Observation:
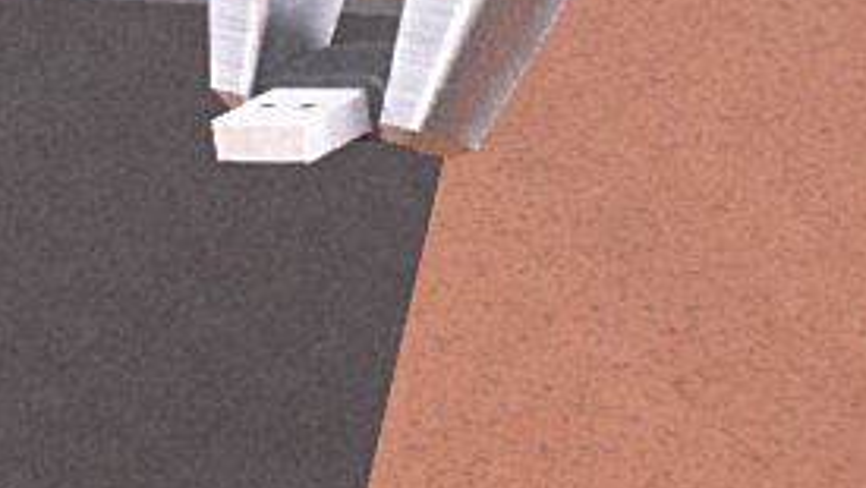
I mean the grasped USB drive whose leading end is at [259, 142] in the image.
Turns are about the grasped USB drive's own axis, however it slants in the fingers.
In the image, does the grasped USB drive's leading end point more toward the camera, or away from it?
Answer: toward
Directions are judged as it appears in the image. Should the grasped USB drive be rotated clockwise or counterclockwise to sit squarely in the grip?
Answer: clockwise
